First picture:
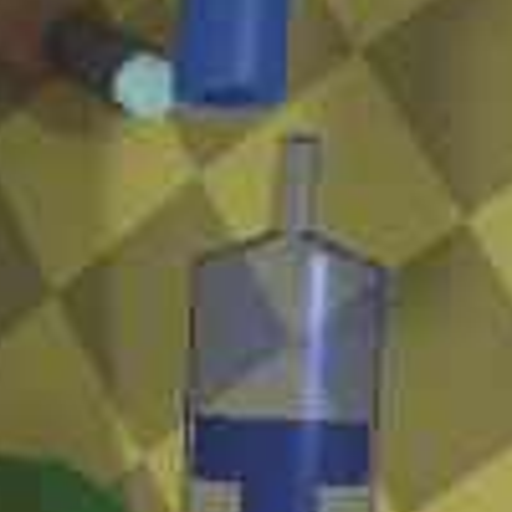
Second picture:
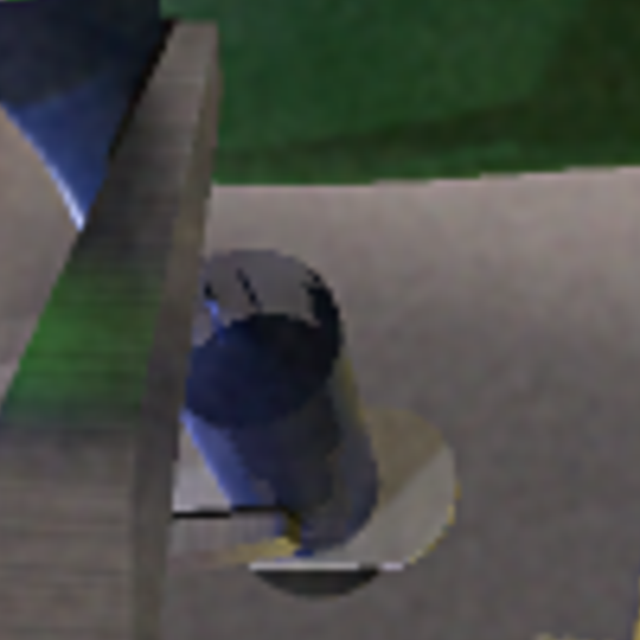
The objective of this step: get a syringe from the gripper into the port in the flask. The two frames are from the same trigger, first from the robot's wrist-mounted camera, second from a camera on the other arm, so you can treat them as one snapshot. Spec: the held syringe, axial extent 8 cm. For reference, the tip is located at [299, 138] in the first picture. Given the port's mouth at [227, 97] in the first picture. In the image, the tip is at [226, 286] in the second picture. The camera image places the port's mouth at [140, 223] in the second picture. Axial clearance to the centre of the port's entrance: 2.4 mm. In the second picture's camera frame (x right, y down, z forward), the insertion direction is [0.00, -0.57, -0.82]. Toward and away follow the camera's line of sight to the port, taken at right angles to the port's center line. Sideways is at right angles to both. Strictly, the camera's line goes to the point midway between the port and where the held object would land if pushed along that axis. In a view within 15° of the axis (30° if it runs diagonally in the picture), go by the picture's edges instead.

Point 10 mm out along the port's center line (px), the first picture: [222, 203]
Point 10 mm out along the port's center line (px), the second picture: [159, 270]
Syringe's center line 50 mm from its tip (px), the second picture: [291, 451]
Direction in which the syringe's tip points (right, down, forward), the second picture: [0.00, -0.54, -0.84]
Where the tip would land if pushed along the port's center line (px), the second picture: [222, 274]
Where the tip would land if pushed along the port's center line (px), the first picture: [300, 114]

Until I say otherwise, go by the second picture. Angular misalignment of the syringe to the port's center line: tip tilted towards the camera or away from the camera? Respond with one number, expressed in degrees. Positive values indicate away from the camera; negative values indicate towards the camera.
-2.0

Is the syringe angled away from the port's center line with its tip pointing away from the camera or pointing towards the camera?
Towards

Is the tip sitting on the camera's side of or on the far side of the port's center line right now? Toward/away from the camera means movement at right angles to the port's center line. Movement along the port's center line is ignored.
Camera's side
